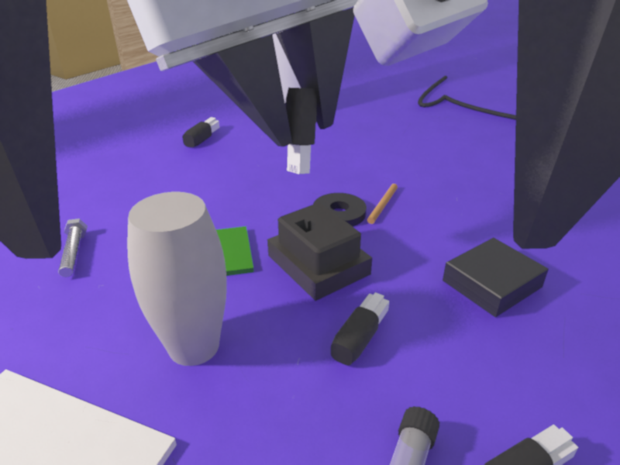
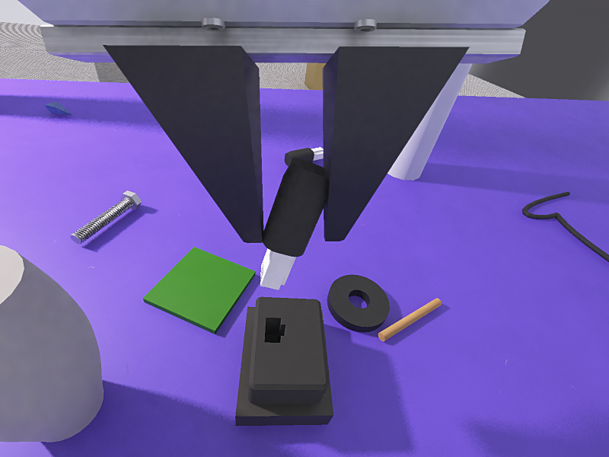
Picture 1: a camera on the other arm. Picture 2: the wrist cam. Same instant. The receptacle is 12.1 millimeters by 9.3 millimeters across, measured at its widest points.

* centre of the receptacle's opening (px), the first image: (305, 225)
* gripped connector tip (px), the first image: (298, 172)
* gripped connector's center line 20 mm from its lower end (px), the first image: (299, 134)
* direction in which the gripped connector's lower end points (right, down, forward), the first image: [-0.05, 0.96, 0.27]
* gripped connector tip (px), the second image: (269, 278)
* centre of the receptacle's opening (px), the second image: (273, 329)
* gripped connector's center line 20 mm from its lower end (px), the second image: (287, 232)
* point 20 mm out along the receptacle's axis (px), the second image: (277, 303)
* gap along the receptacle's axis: 36.2 mm
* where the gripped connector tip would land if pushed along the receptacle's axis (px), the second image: (263, 329)
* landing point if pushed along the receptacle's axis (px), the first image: (299, 228)
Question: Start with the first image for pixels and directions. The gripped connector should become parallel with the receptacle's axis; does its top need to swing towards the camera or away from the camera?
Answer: towards
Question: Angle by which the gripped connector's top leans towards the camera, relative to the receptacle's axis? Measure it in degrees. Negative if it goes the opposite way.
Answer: -19
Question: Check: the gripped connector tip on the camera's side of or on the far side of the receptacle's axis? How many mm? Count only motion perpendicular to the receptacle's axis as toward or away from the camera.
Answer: 2.4 mm to the camera's side
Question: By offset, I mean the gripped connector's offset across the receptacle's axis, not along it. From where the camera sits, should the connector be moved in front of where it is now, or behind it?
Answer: behind
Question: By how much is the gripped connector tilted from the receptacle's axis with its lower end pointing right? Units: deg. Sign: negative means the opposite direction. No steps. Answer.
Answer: -3
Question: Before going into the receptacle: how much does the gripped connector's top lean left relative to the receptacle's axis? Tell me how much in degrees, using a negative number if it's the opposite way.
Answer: -3
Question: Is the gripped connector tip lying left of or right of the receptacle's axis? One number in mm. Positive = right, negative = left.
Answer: -3.4
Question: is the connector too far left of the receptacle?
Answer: yes
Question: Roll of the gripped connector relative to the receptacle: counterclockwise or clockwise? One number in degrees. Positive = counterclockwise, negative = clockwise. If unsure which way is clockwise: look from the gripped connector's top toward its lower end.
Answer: 0
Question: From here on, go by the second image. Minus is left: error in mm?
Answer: -4.1 mm
